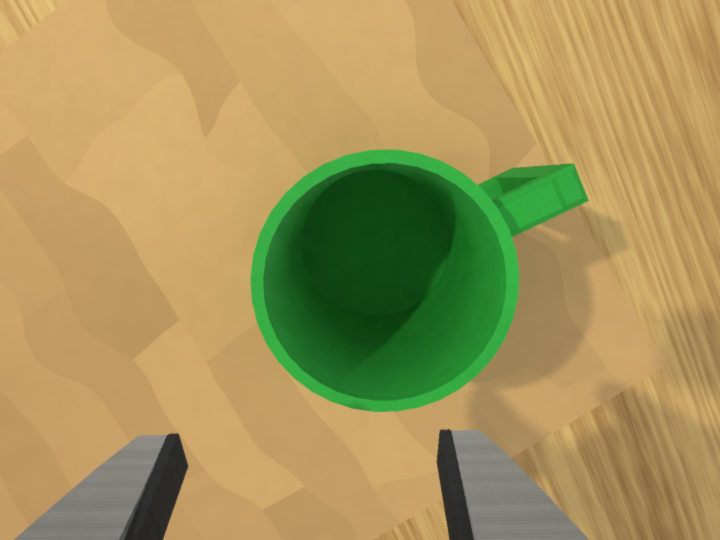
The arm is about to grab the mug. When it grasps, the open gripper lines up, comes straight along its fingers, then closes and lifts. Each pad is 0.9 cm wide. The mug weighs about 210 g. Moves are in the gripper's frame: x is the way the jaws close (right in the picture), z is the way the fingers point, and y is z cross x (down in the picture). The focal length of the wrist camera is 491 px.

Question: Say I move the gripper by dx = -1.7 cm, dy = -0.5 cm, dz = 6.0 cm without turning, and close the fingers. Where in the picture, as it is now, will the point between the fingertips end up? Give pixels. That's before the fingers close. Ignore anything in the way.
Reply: (267, 263)

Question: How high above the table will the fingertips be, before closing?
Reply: 8.5 cm

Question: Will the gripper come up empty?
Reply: No
